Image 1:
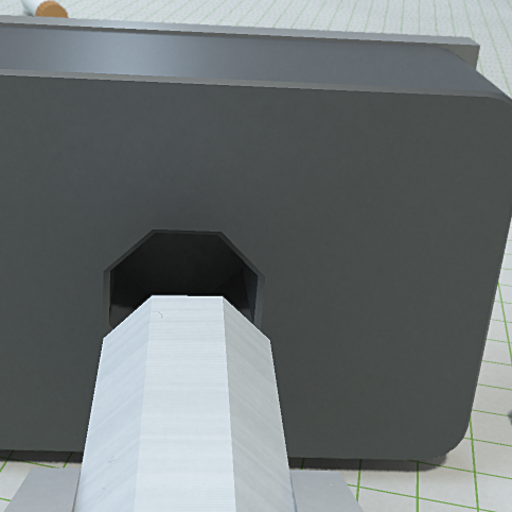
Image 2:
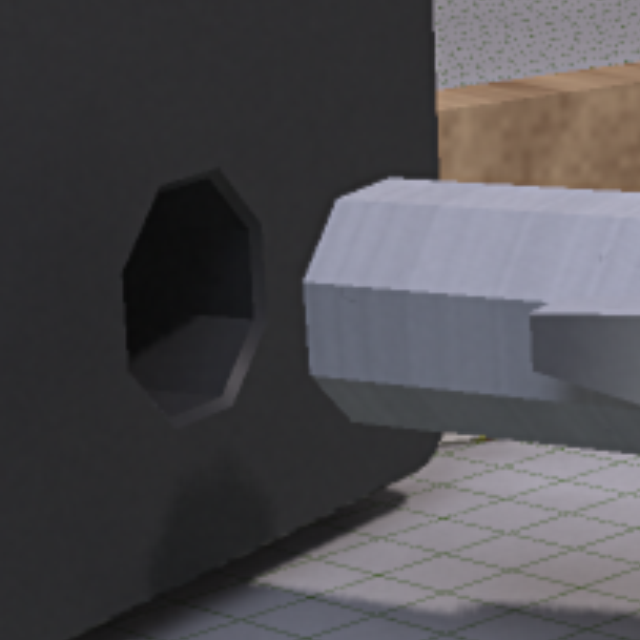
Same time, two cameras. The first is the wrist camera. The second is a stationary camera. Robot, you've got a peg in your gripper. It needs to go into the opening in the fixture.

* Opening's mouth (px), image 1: (183, 303)
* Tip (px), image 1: (186, 368)
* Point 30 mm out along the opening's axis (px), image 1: (189, 452)
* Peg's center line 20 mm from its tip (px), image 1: (185, 490)
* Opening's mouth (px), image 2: (196, 298)
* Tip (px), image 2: (370, 300)
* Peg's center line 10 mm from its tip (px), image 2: (480, 309)
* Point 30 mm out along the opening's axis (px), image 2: (521, 324)
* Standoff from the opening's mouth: 16.7 mm
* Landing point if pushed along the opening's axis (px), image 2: (196, 286)
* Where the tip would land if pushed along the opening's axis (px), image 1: (183, 296)

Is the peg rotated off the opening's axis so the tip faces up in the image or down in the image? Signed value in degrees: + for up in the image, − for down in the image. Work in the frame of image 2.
0

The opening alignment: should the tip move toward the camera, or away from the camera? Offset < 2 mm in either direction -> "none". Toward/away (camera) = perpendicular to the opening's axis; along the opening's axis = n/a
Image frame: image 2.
none

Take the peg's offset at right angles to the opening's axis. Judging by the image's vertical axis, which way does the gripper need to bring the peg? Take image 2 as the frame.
Down

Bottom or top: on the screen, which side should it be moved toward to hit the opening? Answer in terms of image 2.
bottom

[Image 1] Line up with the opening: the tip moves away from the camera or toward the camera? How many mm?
Away, 1.0 mm
